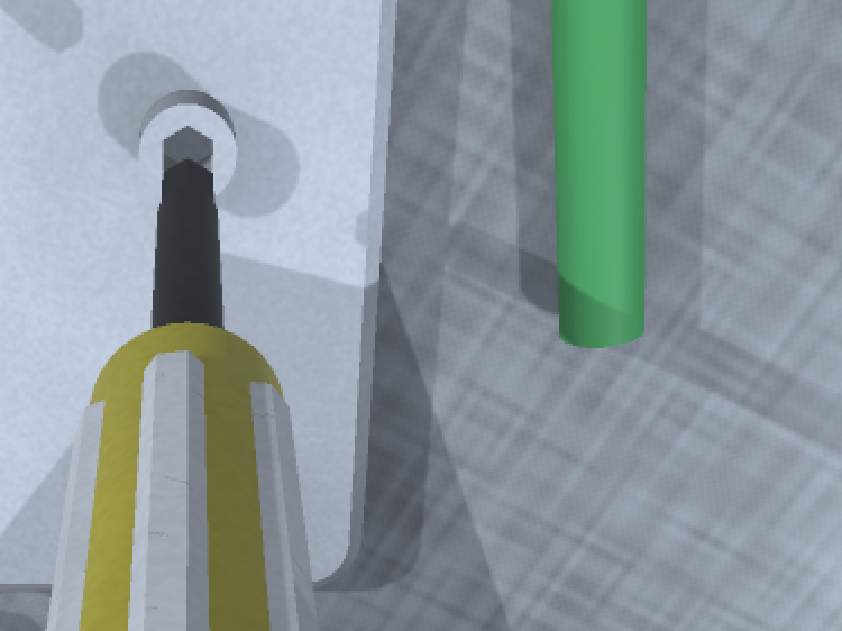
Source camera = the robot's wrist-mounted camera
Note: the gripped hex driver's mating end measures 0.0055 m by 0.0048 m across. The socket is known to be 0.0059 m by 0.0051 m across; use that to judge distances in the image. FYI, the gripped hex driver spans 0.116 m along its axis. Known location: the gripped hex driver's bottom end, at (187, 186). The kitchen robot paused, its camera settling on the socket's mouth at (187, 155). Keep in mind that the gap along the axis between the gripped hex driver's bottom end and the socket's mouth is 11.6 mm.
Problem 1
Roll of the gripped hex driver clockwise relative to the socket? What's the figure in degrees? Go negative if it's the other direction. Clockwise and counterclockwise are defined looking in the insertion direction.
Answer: 0
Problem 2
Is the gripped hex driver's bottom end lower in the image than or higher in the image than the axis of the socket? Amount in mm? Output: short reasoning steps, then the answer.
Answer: Leading end at (187, 186), socket at (187, 155)
Gap along the axis ≈ 11.6 mm
Pushed straight in, it lands at (187, 155)
Its miss has a component of 0.3 px toward the top of the picture
Scale that way ≈ 10.18 px/mm
Offset = 0.3 / 10.18 = 0.0 mm
=> 0.0 mm
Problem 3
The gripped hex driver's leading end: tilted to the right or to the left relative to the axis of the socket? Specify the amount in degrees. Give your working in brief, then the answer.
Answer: Leading end at (187, 186)
50 mm back along its center line: (187, 382)
If it were straight, that would be at (190, 383)
The difference has a component of 3.1 px to the left
At about 14.32 px/mm, that's 3.1 / 14.32 = 0.2 mm
Its tail end leans asin(0.2 / 50) = 0° that way
=> 0°
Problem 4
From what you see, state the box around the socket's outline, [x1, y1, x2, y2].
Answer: [162, 127, 212, 183]
